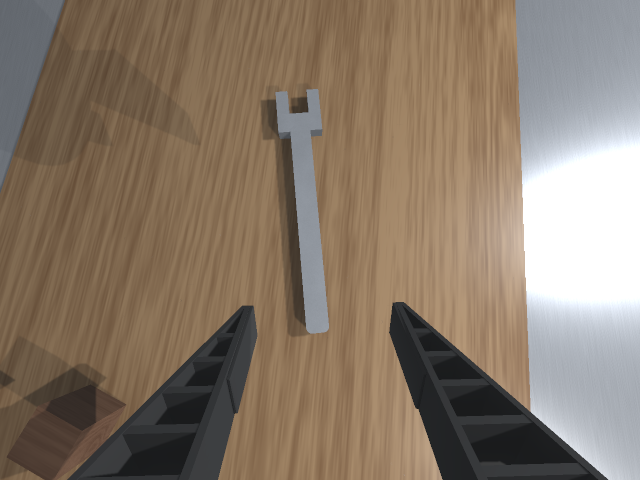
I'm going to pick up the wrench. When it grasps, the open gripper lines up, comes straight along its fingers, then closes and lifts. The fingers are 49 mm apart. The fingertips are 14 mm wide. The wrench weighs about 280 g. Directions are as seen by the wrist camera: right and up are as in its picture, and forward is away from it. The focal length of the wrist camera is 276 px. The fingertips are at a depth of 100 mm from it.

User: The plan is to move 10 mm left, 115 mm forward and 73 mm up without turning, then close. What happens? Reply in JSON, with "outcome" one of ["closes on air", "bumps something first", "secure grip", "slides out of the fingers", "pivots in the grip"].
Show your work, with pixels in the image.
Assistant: Open fingertips: (277, 183) and (340, 182)
Their height above the table: 12 mm
Way in: clear.
The fingers overlap it by 2 mm from their tips.
Width at the pads: 16 mm
Once gripped, the pads press on it about 5° from head-on.
Weight: about 280 g
Center of mass: (305, 192)
The pads can hold that.
Answer: {"outcome": "secure grip"}

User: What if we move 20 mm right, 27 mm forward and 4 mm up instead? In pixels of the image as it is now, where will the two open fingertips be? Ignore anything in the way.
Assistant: (312, 294) and (417, 292)

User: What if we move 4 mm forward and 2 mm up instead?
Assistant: (258, 312) and (388, 309)
